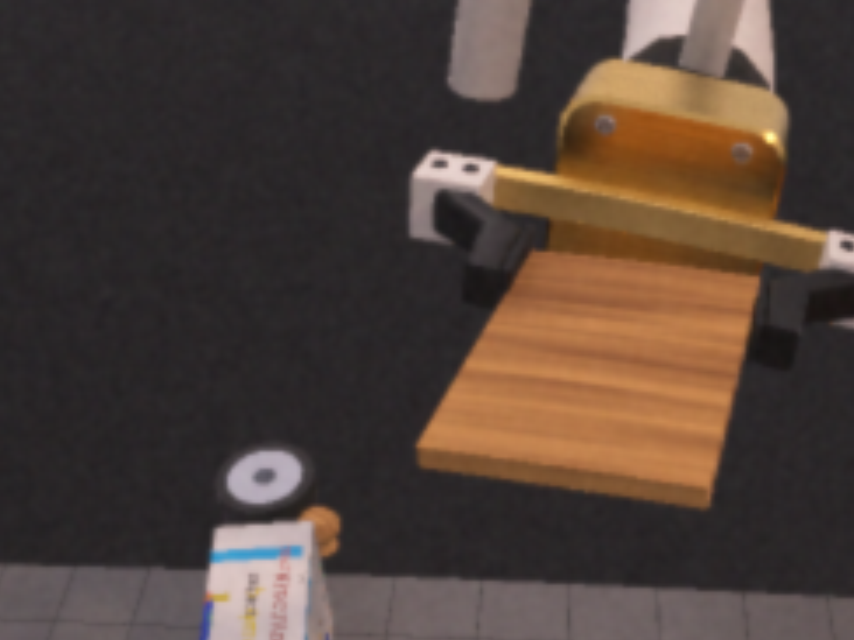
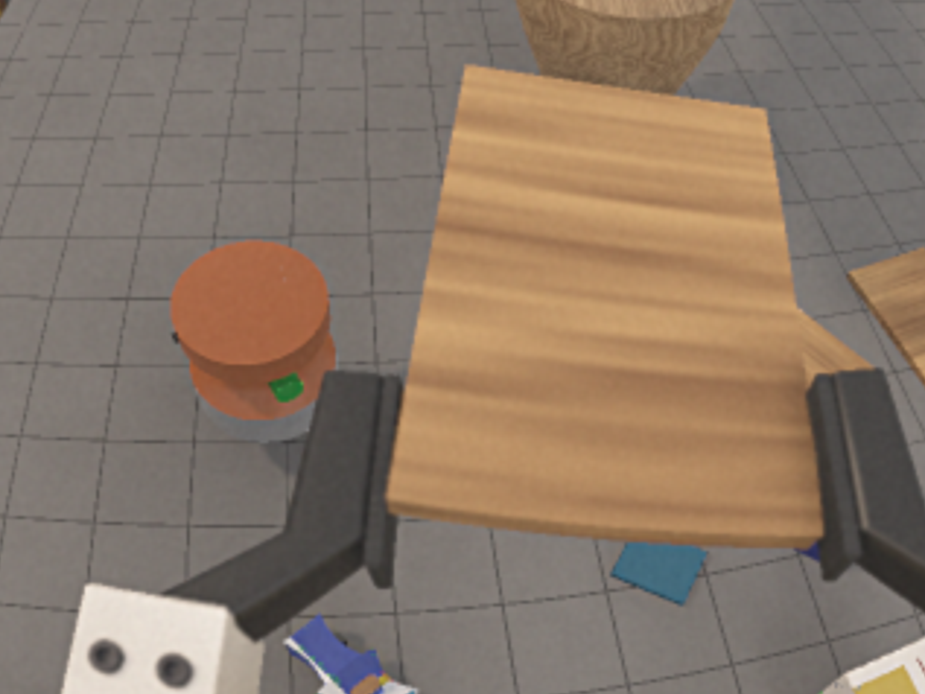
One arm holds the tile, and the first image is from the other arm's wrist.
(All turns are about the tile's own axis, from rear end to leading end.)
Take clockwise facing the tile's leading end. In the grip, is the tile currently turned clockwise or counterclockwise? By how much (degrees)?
8° counterclockwise
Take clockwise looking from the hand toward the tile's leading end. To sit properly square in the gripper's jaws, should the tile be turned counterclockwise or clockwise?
Counterclockwise
